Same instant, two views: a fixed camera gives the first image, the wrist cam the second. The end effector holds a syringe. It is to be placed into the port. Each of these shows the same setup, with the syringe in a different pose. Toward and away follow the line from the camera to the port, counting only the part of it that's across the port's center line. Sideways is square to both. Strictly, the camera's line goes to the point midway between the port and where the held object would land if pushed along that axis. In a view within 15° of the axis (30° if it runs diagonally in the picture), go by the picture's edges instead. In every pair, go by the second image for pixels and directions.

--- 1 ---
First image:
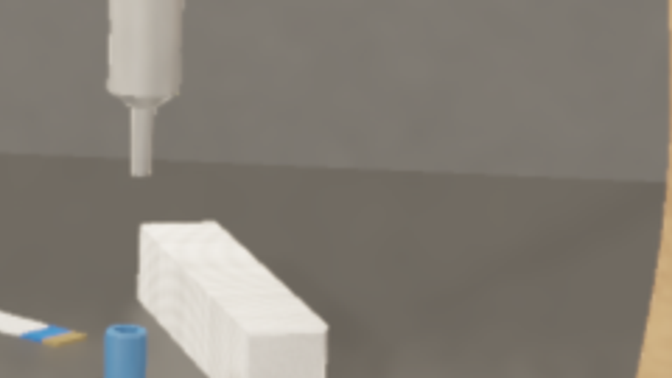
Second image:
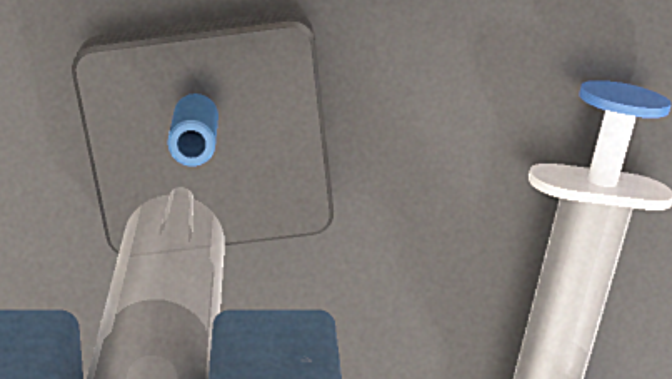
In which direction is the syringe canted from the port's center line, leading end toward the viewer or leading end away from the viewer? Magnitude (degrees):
0 degrees
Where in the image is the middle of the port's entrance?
(191, 144)

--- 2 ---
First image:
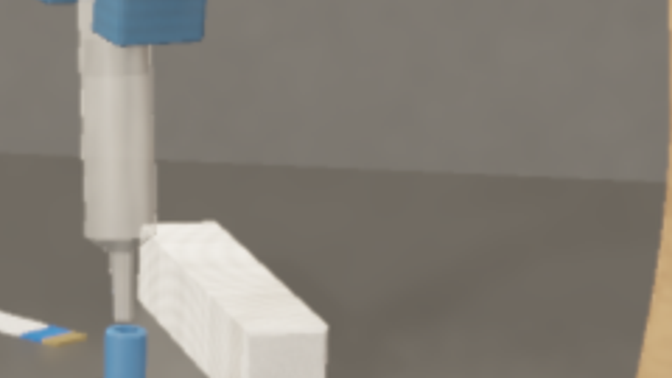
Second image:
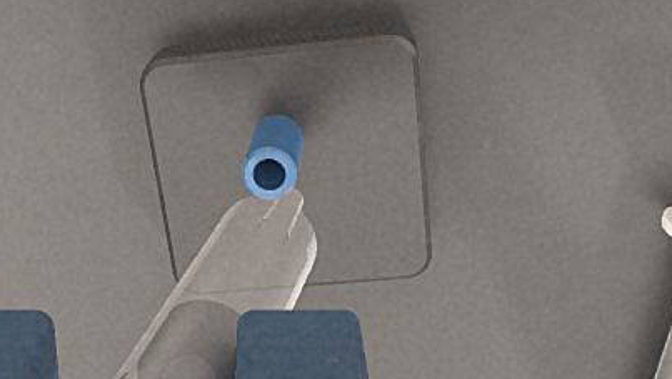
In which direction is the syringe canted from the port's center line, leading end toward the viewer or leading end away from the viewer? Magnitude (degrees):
toward, 2 degrees
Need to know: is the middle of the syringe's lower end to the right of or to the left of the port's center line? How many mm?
right, 4 mm
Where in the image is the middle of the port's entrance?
(269, 174)

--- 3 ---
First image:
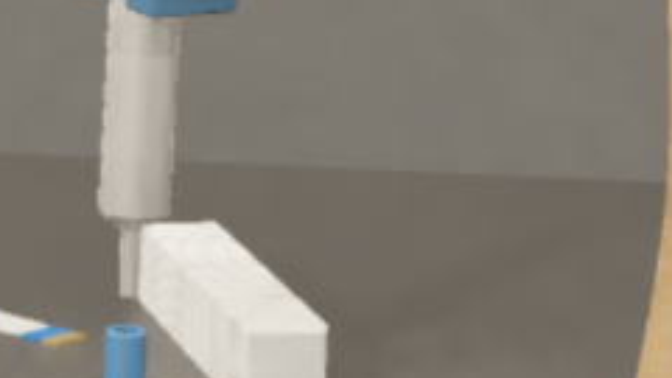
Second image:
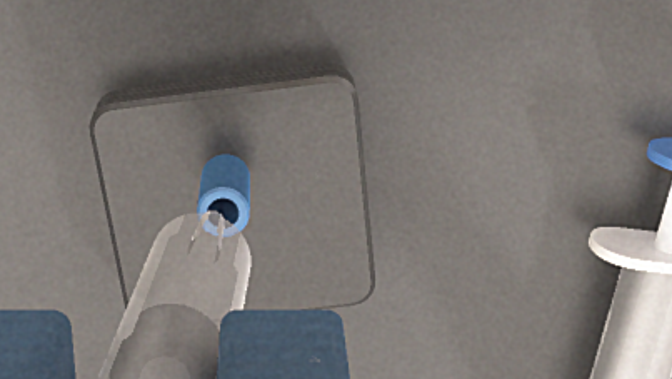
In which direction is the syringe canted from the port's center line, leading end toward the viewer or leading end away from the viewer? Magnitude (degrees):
away, 3 degrees
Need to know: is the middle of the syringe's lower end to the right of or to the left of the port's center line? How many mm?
left, 1 mm
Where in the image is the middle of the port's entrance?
(223, 213)

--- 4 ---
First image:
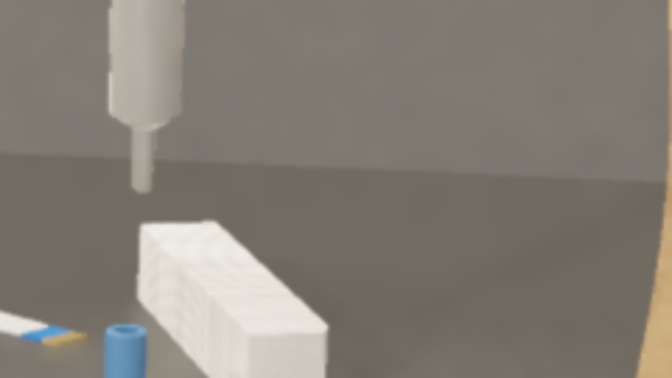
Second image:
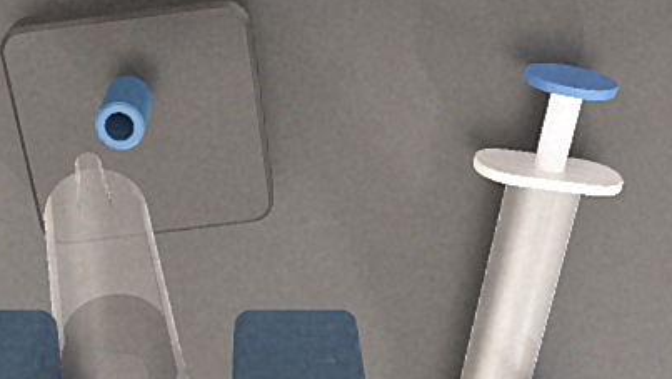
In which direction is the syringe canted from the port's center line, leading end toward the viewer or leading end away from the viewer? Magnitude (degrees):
toward, 1 degree
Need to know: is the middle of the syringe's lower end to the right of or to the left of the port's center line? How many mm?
left, 2 mm
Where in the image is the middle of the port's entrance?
(119, 126)
